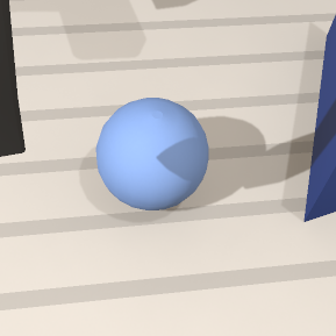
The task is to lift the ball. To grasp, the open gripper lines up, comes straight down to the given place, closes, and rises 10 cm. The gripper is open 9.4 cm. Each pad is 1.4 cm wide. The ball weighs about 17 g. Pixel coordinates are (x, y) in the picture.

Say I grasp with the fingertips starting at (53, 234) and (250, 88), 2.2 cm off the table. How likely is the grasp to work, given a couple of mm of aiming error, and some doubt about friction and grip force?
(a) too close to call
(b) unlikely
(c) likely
c
